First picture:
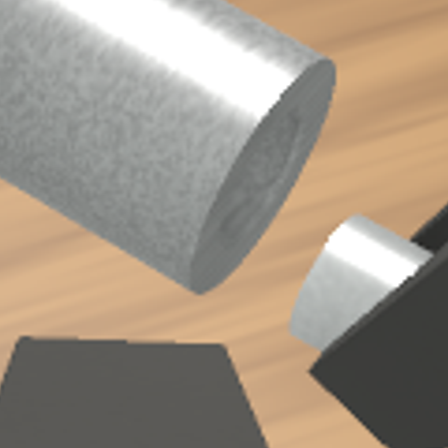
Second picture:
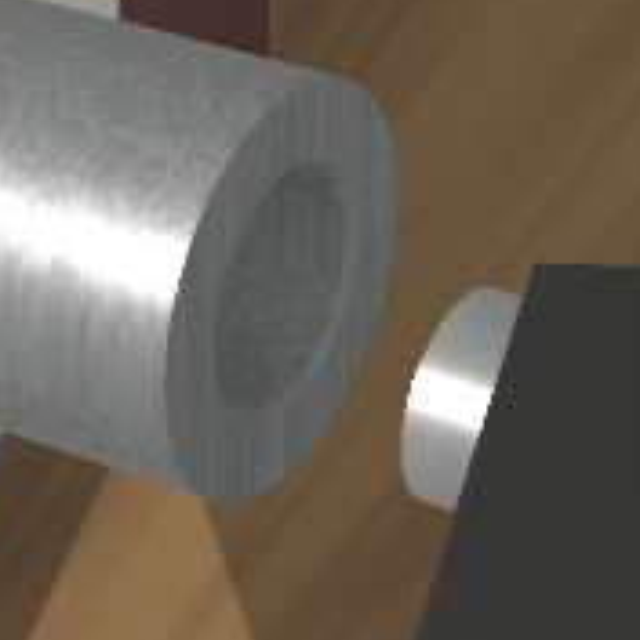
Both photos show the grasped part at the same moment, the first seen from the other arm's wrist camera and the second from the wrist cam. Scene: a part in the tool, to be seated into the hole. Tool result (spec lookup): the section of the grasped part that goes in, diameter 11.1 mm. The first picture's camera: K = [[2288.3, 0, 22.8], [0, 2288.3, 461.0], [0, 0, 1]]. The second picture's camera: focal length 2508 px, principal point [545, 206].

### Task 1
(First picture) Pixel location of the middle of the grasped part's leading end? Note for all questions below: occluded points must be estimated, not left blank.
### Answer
[326, 275]
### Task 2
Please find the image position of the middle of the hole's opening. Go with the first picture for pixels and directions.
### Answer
[263, 178]
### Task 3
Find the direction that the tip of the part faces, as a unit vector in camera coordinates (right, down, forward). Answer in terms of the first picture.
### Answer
[-0.81, -0.50, 0.30]
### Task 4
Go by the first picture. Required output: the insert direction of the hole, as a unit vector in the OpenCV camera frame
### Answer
[-0.81, -0.52, 0.26]
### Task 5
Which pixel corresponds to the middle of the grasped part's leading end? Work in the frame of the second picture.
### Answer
[459, 394]
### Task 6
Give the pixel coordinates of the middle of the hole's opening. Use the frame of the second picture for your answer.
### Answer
[288, 291]
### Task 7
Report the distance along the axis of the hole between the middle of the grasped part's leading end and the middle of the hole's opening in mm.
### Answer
8.9 mm
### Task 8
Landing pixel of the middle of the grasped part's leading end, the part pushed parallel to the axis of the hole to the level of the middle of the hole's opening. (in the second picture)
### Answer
[305, 347]
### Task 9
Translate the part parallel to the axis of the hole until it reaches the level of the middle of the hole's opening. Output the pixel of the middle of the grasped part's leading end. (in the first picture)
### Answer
[234, 221]
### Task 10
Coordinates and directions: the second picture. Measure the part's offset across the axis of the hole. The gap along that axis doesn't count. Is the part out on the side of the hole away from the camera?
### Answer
Yes
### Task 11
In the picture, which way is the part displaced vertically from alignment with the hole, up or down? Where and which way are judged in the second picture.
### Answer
Down
